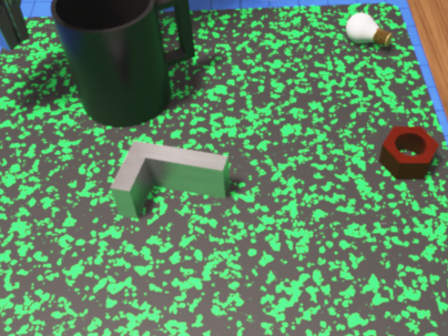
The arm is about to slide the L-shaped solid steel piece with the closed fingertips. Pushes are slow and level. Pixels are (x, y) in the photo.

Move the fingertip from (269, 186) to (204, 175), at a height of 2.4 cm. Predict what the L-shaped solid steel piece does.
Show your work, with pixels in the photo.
In the photo, it goes mostly left.
The center of mass is at (165, 175). Projected to the push's height, it's at (164, 168).
The push's line passes through the center of mass.
Pushing left, through the center of mass, slides it with almost no turn.
Answer: It slides along with almost no turn.
